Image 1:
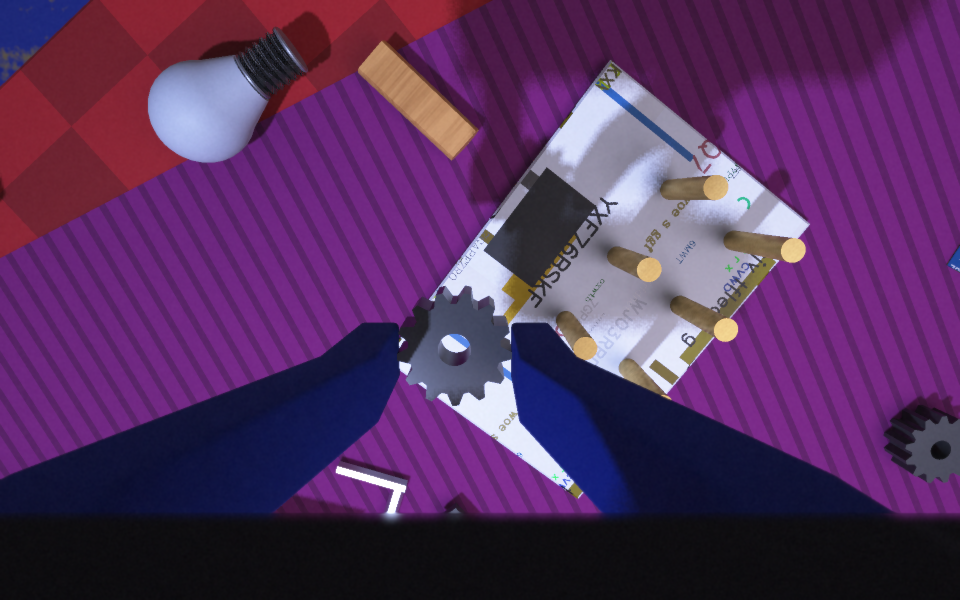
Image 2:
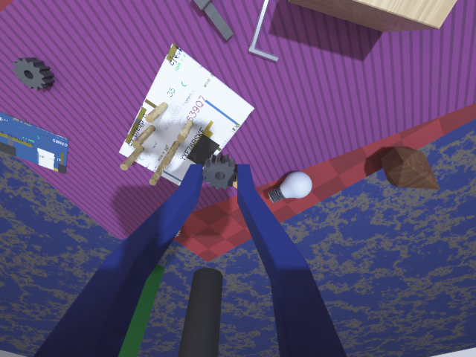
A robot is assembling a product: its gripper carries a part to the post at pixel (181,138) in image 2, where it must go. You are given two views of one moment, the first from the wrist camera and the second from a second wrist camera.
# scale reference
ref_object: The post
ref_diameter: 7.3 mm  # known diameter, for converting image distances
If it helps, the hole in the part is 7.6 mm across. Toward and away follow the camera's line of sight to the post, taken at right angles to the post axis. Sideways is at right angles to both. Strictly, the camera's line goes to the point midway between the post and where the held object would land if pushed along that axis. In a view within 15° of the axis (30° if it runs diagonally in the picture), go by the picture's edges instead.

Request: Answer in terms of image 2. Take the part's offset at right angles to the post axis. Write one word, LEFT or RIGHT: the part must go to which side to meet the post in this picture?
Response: LEFT

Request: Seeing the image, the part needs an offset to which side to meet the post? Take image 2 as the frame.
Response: The left
